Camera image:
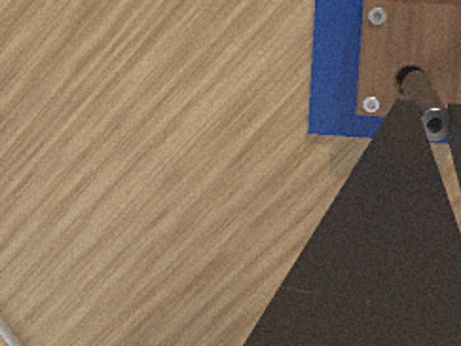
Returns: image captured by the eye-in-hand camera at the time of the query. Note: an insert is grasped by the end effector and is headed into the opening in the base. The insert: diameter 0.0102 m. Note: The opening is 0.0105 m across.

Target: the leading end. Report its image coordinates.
(416, 84)
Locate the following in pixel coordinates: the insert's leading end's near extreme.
(413, 71)
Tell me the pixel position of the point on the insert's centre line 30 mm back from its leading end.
(434, 123)
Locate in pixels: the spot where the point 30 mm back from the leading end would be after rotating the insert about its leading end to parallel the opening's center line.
(425, 123)
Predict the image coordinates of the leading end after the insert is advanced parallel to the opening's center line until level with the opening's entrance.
(415, 81)
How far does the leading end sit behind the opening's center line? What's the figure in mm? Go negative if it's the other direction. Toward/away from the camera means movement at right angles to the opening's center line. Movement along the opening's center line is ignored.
0.4
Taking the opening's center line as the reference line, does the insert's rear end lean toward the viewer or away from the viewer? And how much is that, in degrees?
Away, 1°
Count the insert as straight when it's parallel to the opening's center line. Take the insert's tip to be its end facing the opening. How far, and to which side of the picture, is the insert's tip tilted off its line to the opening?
5° to the left
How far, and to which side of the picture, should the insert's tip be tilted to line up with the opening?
5° to the right
